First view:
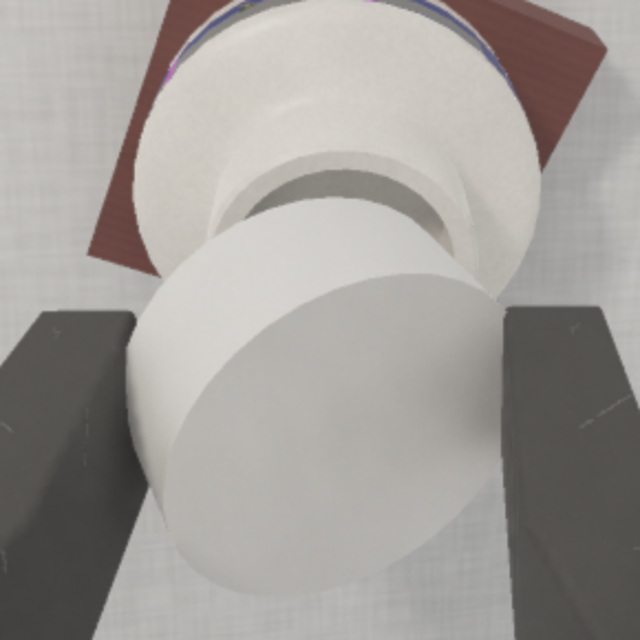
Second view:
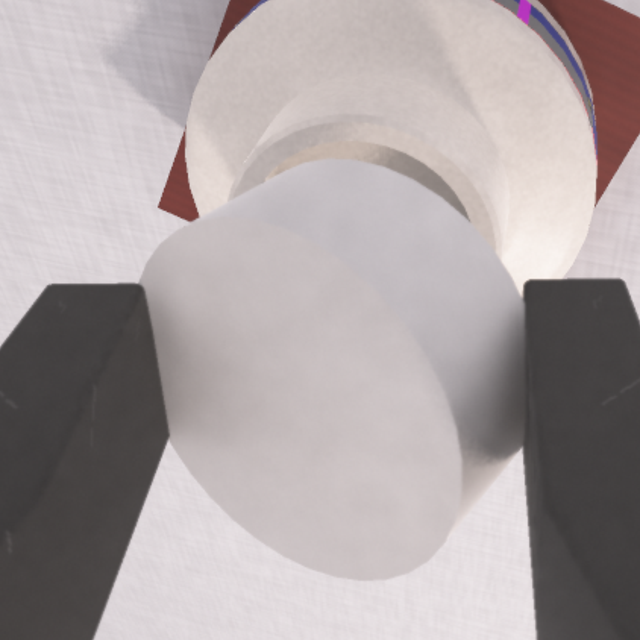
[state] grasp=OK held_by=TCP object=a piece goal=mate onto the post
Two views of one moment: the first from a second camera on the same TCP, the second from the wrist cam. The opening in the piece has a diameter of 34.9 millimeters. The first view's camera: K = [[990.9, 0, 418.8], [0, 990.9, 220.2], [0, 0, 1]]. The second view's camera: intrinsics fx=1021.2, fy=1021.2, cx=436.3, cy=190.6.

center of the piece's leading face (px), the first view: (299, 354)
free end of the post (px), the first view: (343, 270)
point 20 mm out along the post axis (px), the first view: (346, 368)
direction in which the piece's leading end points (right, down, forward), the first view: [-0.47, -0.46, 0.75]
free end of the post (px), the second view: (360, 246)
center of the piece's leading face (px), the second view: (376, 329)
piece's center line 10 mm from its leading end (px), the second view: (320, 376)
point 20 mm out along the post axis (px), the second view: (323, 343)
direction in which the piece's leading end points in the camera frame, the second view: [0.51, -0.36, 0.78]
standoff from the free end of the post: 17.0 mm
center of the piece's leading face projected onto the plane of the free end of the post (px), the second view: (402, 248)
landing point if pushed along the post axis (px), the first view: (302, 273)
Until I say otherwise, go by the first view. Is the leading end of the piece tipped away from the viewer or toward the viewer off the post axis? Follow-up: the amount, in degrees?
1.4° toward
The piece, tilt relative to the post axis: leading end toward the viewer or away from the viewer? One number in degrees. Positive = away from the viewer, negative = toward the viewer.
-1.4
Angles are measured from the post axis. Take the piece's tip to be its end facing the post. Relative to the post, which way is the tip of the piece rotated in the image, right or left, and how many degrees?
Left, 23.5 degrees
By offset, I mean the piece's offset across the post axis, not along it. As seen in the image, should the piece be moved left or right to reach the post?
Right
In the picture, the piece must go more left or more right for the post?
More right
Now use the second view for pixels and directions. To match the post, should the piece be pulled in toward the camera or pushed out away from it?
Pushed out
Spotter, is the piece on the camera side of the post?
Yes
